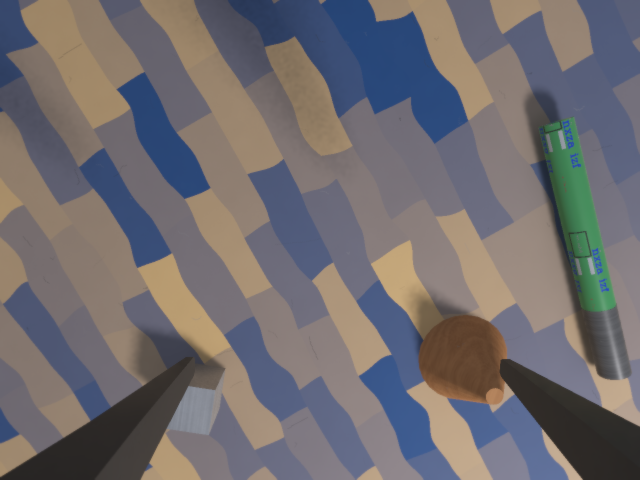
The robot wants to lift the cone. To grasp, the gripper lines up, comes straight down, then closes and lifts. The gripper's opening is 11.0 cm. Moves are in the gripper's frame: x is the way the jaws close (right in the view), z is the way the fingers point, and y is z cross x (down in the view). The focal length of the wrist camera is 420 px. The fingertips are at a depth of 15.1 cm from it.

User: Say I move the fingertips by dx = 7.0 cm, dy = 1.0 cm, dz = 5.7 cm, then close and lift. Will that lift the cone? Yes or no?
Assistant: No

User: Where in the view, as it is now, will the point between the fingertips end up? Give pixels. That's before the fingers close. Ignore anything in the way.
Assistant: (478, 334)

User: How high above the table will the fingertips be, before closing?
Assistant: 2.3 cm
